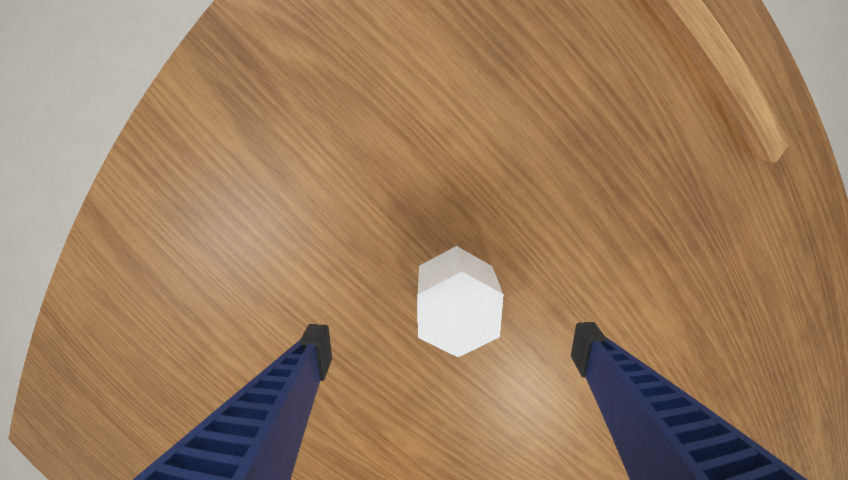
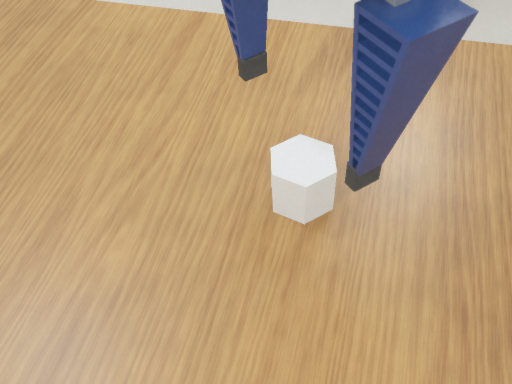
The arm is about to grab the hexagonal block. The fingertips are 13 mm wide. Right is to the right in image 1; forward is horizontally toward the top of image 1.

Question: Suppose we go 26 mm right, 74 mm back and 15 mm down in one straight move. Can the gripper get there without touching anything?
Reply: Yes
